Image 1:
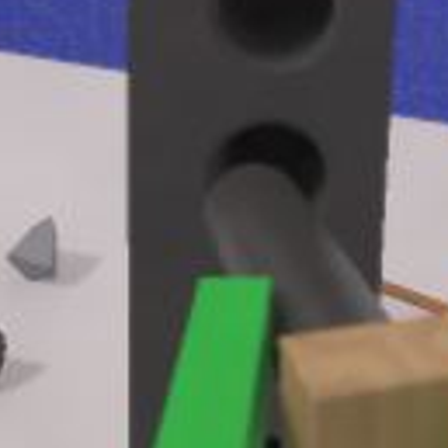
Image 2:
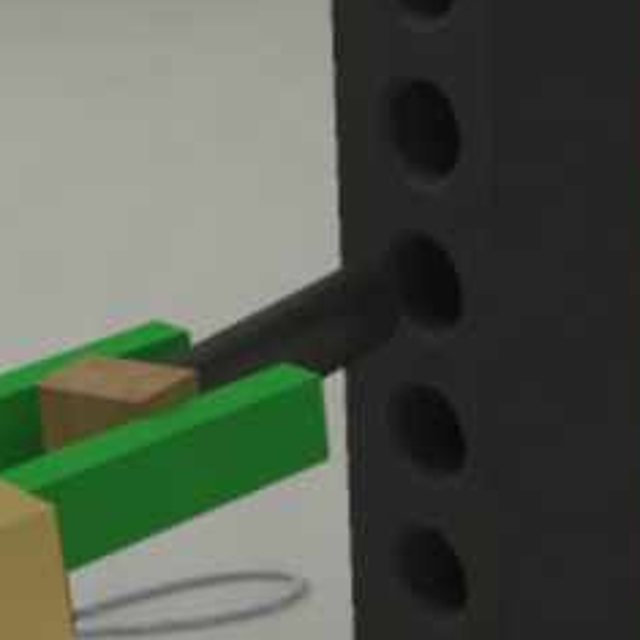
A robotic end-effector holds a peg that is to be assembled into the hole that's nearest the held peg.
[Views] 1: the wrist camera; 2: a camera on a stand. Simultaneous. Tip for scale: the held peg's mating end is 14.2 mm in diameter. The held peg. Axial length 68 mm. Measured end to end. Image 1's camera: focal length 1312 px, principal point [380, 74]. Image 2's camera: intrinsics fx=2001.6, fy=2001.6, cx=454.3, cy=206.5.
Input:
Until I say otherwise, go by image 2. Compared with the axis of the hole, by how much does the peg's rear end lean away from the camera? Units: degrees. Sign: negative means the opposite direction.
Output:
-16
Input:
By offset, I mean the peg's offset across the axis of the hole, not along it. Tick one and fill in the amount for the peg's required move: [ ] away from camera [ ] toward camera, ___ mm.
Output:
Toward camera, 2 mm
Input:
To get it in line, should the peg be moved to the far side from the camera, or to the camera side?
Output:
To the camera side, 2 mm.
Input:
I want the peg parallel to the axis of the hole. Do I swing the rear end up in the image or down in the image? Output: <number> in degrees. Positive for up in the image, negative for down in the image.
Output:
7
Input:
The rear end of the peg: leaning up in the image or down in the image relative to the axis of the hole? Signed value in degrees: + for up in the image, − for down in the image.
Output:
-7
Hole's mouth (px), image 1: [270, 179]
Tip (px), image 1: [252, 210]
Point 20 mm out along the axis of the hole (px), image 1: [259, 231]
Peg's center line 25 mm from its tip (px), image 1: [295, 282]
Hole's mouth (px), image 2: [422, 287]
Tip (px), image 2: [362, 305]
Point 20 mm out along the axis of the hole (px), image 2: [329, 318]
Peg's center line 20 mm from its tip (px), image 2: [293, 344]
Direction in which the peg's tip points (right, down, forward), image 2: [0.49, -0.26, 0.83]
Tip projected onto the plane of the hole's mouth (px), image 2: [415, 288]
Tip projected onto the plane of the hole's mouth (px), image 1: [258, 182]
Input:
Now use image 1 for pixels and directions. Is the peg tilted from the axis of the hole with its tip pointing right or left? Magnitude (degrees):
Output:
17° left
